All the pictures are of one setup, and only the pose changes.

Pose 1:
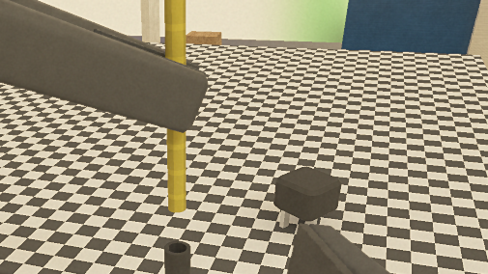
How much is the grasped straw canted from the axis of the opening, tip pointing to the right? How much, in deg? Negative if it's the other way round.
0

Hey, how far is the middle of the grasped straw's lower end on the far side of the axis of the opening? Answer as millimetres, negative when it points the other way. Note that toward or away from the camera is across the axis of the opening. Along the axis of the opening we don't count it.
0

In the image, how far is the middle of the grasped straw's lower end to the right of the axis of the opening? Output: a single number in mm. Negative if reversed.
0

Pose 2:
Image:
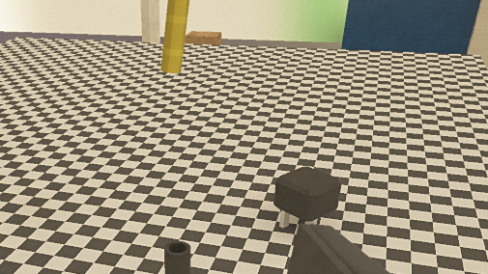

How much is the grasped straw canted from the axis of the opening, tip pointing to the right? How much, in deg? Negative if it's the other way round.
-7

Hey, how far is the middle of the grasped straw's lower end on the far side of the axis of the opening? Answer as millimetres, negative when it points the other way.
0

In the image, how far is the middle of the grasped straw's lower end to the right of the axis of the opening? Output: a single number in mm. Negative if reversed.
-1

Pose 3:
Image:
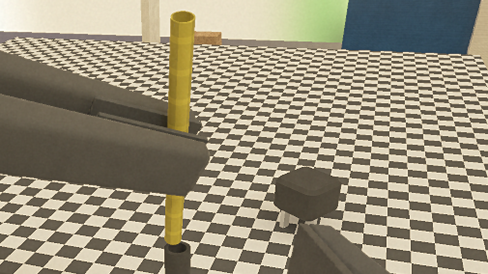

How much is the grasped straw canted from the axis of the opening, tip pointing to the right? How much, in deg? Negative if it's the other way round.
-2

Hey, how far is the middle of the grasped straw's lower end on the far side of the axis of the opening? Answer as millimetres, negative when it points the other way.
0

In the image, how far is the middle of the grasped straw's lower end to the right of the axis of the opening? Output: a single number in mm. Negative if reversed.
-2

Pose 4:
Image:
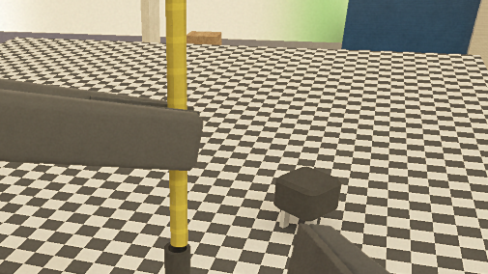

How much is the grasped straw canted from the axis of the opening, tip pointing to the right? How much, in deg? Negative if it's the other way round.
0

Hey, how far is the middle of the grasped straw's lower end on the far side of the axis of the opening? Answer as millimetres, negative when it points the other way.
-1

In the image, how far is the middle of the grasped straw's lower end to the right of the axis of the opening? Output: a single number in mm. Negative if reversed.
1

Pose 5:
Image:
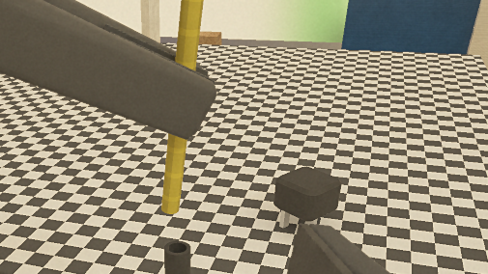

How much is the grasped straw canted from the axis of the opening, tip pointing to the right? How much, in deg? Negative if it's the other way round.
-6

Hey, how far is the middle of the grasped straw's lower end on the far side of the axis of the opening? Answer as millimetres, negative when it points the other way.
0

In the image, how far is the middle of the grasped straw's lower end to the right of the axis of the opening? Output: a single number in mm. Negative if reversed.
-2

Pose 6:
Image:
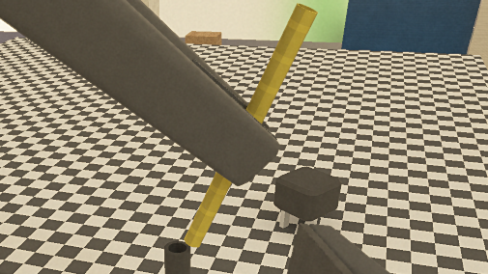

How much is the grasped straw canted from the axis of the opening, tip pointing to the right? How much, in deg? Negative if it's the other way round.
-21

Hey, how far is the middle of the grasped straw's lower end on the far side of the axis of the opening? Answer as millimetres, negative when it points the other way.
-3

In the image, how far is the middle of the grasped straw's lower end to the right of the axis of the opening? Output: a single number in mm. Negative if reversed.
5
